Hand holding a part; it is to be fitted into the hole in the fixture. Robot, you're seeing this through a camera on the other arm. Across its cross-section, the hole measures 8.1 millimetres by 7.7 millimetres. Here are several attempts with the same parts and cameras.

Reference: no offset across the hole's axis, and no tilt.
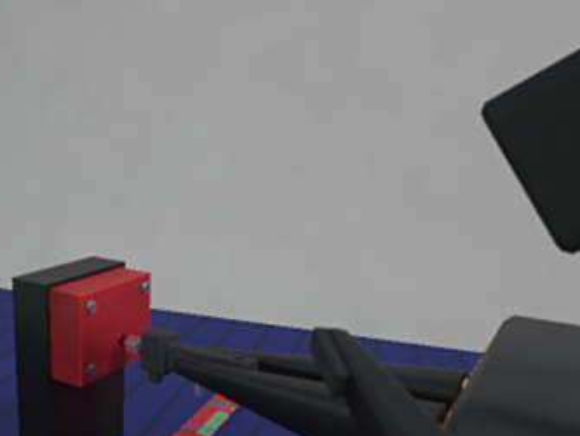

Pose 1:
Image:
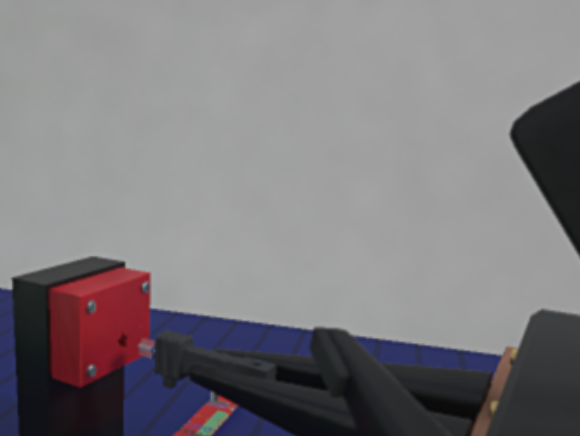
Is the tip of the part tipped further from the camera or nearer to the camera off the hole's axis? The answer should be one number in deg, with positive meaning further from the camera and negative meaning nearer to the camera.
-0.2
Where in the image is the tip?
(141, 346)
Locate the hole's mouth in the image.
(122, 341)
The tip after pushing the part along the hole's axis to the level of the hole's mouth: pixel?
(122, 341)
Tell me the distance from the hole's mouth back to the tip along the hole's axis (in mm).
10.0 mm

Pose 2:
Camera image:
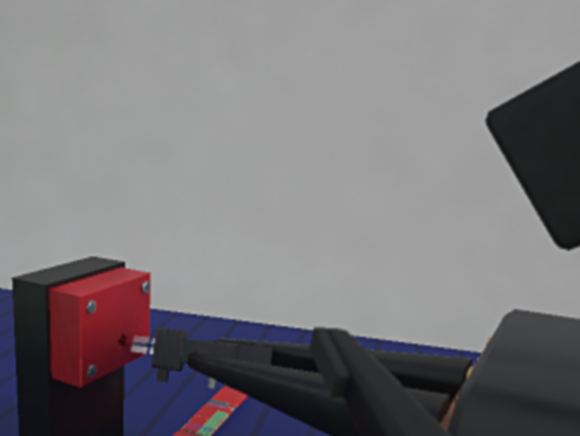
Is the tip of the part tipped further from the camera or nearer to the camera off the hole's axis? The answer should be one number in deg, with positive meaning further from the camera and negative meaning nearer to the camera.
-18.5
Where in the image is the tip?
(133, 344)
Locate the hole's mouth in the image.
(122, 341)
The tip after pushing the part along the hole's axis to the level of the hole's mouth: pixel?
(126, 342)
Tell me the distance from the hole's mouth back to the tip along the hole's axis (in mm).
3.6 mm
